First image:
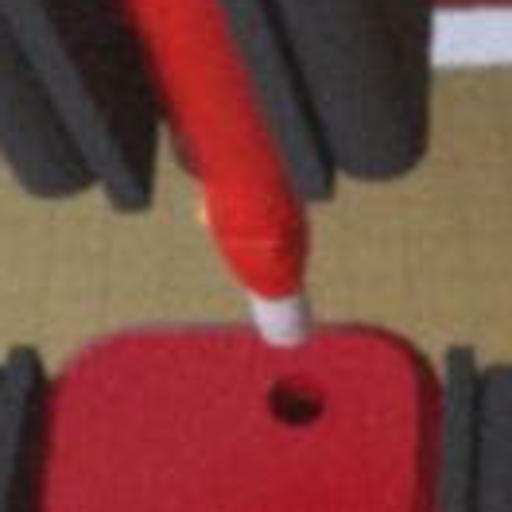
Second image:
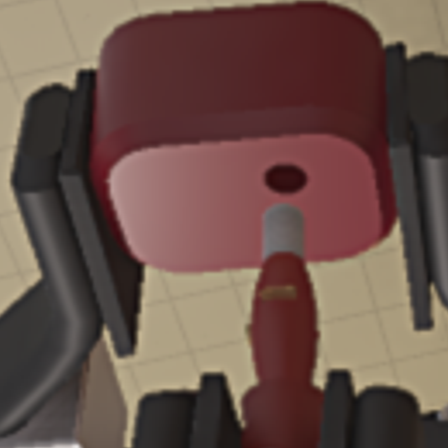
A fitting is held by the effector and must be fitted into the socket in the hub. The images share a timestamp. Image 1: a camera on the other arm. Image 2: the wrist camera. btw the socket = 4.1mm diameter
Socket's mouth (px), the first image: x=297, y=399
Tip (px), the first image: x=287, y=322
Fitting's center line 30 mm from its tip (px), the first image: x=205, y=27
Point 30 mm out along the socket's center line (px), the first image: x=222, y=139
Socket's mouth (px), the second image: x=285, y=179
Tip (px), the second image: x=283, y=217
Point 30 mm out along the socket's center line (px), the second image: x=287, y=442
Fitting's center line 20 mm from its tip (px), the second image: x=285, y=395
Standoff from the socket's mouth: 6.7 mm
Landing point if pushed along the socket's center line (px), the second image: x=283, y=162
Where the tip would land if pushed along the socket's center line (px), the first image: x=301, y=372
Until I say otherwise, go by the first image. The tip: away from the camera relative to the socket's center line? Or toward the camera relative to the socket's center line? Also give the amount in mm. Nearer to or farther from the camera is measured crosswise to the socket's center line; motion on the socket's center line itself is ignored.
Away, 2.0 mm
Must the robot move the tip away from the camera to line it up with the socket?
No
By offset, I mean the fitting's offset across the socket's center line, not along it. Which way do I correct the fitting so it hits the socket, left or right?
left
